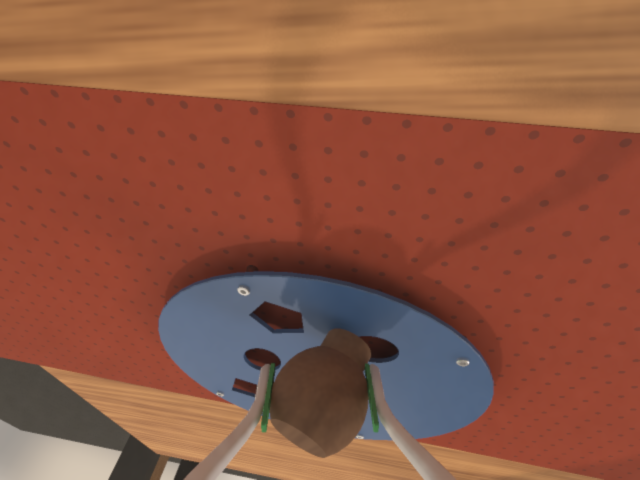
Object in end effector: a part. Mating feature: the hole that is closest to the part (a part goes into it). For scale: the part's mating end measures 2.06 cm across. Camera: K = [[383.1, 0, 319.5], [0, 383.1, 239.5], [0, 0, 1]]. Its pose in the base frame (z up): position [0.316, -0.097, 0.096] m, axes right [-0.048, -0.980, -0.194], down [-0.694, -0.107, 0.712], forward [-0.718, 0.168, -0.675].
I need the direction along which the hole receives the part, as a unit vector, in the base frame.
[0.00, 0.00, -1.00]
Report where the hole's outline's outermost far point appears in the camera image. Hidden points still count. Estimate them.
[370, 362]
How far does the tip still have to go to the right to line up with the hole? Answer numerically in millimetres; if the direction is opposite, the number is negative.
10.1
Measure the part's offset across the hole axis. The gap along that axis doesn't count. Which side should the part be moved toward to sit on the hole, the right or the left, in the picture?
right
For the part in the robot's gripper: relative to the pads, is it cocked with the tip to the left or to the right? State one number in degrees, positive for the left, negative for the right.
-29
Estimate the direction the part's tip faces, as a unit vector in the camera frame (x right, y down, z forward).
[0.49, -0.65, 0.59]
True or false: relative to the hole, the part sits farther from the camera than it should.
False
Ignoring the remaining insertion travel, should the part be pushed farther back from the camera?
Yes.
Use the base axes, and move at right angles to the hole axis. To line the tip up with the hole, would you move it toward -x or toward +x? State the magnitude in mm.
-x, 8.4 mm
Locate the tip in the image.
[349, 343]
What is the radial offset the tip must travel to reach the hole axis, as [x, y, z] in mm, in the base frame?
[-8.4, -9.8, 0.0]
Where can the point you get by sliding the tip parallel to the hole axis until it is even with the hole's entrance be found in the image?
[350, 336]
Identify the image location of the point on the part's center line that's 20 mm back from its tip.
[327, 383]
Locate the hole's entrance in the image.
[372, 349]
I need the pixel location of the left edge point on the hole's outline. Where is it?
[346, 345]
